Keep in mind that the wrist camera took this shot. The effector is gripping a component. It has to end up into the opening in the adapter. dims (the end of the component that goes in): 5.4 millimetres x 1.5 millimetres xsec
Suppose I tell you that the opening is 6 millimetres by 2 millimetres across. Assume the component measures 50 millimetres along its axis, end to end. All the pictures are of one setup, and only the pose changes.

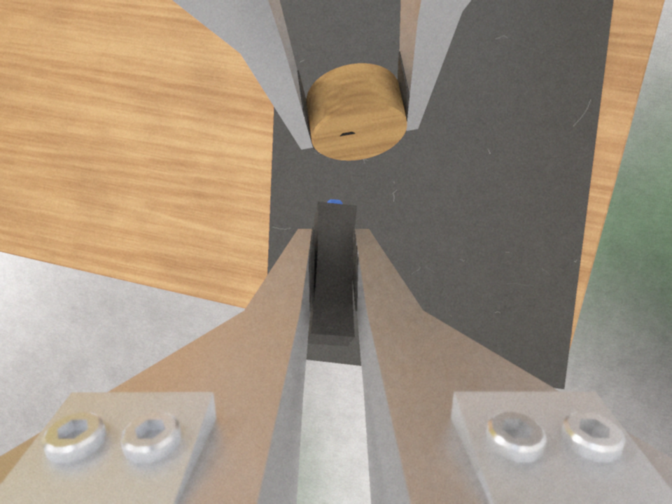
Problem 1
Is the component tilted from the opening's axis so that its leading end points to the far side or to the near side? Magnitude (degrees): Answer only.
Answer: far side, 6 degrees
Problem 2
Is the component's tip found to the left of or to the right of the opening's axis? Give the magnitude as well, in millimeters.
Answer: left, 8.2 mm
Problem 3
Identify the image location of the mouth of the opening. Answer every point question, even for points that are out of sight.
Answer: x=347, y=133

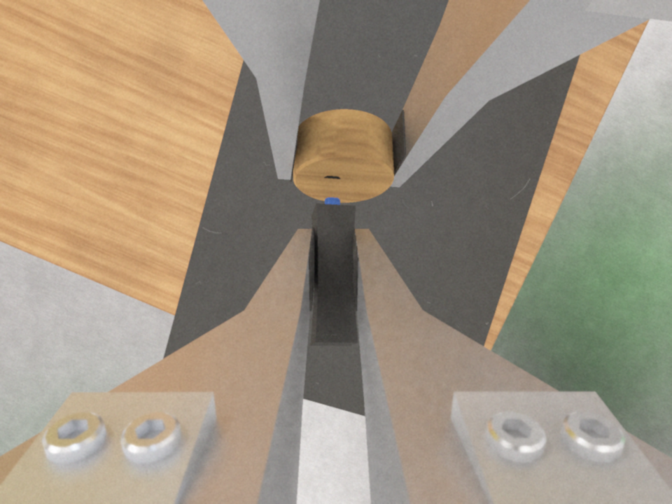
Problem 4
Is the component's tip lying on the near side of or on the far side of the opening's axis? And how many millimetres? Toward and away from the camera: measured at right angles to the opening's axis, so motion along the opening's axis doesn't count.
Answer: far side, 0.2 mm
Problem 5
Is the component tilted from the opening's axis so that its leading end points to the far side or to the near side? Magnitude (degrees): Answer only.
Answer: near side, 4 degrees
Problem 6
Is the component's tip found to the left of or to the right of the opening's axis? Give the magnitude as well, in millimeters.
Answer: right, 0.1 mm
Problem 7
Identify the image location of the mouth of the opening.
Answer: x=332, y=177

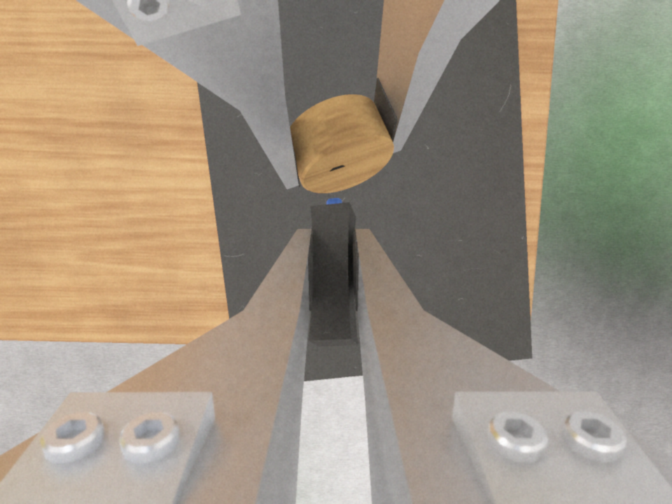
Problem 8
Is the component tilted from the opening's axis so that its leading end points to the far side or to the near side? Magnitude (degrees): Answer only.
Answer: far side, 5 degrees
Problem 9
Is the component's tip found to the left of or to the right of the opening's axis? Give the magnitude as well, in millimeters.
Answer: left, 5.3 mm
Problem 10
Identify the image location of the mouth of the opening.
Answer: x=337, y=167

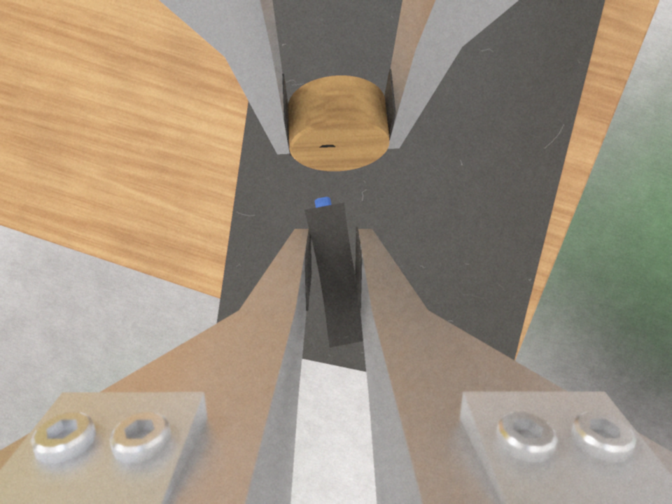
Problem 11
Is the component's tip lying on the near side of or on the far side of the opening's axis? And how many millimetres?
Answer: near side, 0.2 mm
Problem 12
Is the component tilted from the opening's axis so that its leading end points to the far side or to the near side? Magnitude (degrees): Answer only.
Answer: near side, 6 degrees
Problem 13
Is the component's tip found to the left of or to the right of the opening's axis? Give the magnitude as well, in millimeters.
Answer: left, 3.0 mm
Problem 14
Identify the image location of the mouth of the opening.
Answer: x=327, y=146

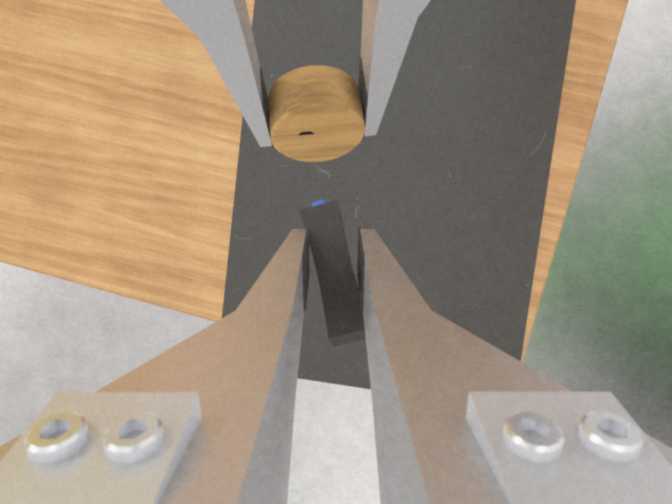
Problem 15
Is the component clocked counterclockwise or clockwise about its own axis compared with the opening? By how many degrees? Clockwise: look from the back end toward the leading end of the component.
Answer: counterclockwise, 7 degrees
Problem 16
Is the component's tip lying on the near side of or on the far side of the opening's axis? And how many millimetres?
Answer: near side, 0.4 mm
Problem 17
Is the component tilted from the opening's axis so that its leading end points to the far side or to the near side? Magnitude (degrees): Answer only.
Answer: far side, 3 degrees
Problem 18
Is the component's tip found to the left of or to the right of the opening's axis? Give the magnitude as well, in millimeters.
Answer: right, 1.6 mm
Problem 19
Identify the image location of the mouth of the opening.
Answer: x=306, y=133

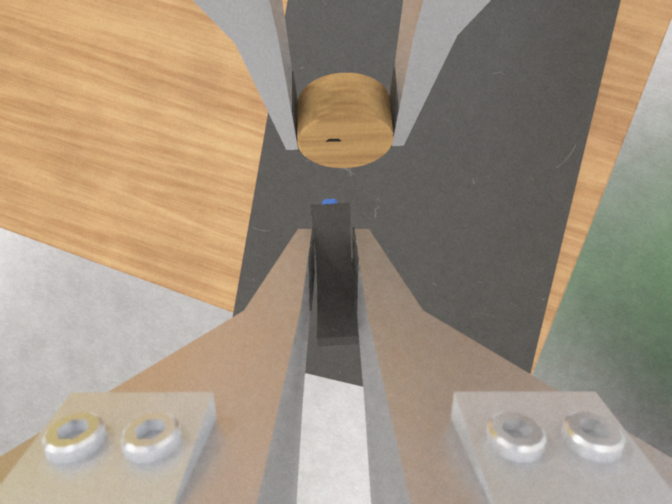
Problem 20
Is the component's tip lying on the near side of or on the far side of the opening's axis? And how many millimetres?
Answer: near side, 1.3 mm
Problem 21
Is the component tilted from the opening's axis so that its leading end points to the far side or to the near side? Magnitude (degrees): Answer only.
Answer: far side, 1 degree
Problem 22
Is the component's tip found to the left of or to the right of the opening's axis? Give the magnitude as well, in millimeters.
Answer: left, 2.2 mm
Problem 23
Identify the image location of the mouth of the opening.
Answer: x=333, y=140
